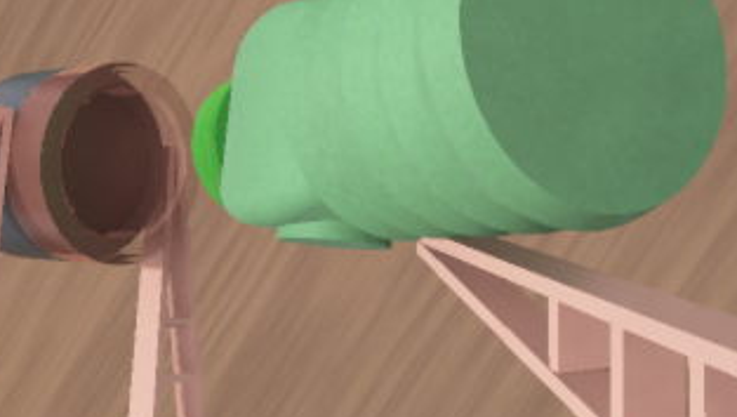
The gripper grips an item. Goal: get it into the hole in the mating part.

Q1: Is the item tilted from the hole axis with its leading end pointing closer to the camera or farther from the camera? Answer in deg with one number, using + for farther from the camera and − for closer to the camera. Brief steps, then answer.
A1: If it were straight, the item would be seen about 47° from end-on
It's seen about 23° from end-on
Its tail end leans 47 - 23 = 24° closer to the camera, so its leading end points farther from the camera
=> +24
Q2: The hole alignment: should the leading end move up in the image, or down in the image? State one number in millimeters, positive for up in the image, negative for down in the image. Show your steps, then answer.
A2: Leading end at (260, 146), hole at (126, 162)
Gap along the axis ≈ 21.1 mm
Pushed straight in, it lands at (168, 149)
Its miss has a component of 11.9 px up in the image
Scale that way ≈ 6.17 px/mm
Offset = 11.9 / 6.17 = 1.9 mm
=> -1.9
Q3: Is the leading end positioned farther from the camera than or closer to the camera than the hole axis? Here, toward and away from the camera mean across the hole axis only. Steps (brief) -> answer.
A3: Leading end at (260, 146), hole at (126, 162)
Gap along the axis ≈ 21.1 mm
Pushed straight in, it lands at (168, 149)
Its miss has a component of 41.5 px farther from the camera
Scale that way ≈ 4.78 px/mm
Offset = 41.5 / 4.78 = 8.7 mm
=> farther
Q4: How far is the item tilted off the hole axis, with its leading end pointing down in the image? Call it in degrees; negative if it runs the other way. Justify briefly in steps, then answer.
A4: Leading end at (260, 146)
50 mm back along its center line: (429, 95)
If it were straight, that would be at (558, 137)
The difference has a component of 41.8 px up in the image
At about 8.63 px/mm, that's 41.8 / 8.63 = 4.8 mm
Its tail end leans asin(4.8 / 50) = 6° that way, so its leading end points down in the image
=> +6
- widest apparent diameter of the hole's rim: 150 px
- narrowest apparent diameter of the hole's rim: 119 px
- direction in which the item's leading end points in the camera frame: [-0.45, 0.19, 0.87]
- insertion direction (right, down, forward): [-0.79, 0.08, 0.61]
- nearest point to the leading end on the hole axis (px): (220, 160)
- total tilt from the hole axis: 25°
